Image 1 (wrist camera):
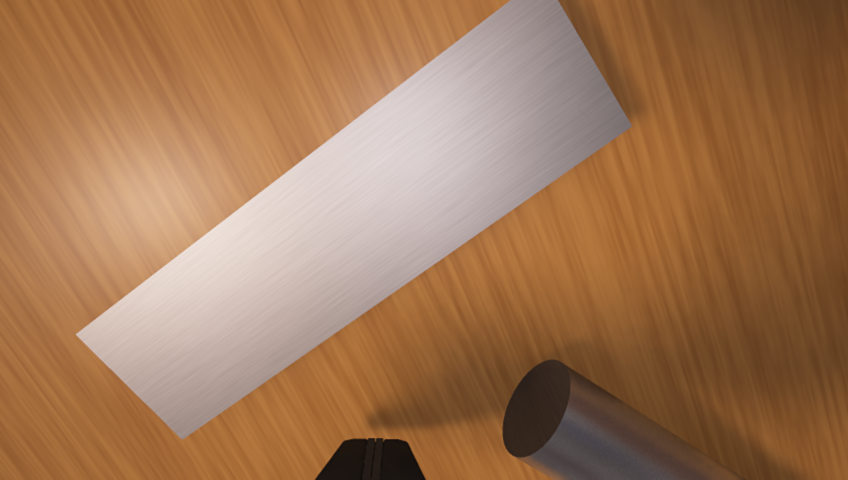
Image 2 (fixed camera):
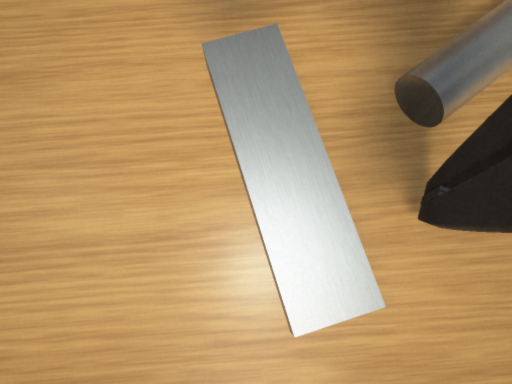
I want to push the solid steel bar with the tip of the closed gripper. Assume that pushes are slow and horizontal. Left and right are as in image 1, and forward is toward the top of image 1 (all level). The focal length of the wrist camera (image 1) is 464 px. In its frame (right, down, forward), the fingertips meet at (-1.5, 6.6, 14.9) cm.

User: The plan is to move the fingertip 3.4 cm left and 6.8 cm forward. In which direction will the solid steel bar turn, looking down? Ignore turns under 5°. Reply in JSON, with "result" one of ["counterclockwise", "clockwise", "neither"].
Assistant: {"result": "clockwise"}

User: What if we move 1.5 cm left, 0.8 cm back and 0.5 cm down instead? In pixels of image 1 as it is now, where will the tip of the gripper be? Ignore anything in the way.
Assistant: (332, 456)

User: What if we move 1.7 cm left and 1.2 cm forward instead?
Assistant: (321, 413)
